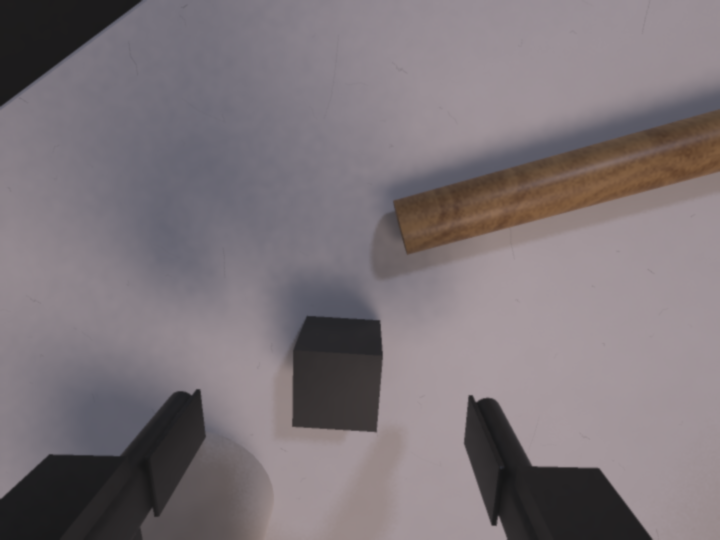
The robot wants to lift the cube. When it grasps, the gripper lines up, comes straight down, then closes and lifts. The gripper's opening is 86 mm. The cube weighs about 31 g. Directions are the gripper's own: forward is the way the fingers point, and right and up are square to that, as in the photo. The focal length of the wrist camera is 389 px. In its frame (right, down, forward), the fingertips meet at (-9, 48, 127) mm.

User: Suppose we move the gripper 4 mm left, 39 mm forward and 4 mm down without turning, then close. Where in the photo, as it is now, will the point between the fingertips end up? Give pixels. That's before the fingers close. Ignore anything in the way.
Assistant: (331, 366)

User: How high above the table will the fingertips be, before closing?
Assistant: 11 mm

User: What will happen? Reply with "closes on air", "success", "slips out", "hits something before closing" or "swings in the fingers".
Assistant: success

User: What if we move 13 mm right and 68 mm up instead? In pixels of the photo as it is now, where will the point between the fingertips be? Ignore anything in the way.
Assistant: (379, 209)

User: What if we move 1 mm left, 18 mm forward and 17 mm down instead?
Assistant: (336, 425)

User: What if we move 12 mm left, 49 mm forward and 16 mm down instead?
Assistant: (316, 377)

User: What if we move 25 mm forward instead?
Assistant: (338, 376)

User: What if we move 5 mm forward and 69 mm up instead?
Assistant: (333, 201)

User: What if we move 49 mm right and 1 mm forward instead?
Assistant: (485, 418)
